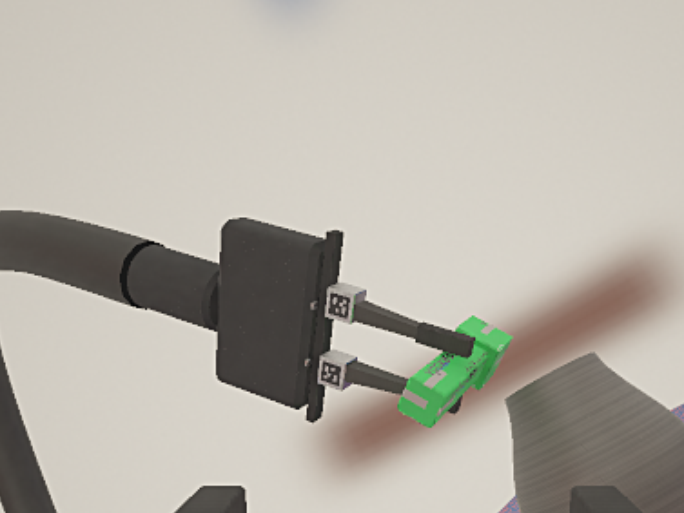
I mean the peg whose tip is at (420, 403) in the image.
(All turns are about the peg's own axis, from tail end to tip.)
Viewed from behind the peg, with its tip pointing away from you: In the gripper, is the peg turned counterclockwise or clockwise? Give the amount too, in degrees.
13 deg counterclockwise

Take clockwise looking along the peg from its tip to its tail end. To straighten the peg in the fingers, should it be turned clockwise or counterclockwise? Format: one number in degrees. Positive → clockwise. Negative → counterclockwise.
-13

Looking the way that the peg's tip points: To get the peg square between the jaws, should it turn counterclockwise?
No

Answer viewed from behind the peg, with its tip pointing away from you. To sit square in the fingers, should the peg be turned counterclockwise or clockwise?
Clockwise
